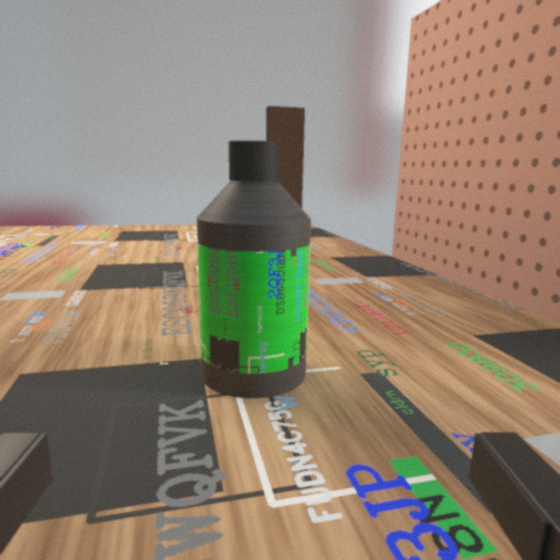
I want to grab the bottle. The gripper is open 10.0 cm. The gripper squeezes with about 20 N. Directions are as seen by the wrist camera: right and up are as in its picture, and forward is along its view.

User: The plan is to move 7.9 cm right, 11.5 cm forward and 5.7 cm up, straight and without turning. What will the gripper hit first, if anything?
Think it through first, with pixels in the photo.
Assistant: Path of the gripper's tip: (264, 455) to (429, 250)
Height above the table: 5.6 cm to 8.4 cm
Nothing is in the way.
Answer: Nothing

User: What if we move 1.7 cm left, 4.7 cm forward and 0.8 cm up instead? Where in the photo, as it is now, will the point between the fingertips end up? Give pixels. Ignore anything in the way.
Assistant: (220, 379)

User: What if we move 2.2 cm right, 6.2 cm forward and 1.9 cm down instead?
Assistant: (326, 439)

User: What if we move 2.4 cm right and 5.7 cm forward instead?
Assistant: (335, 393)
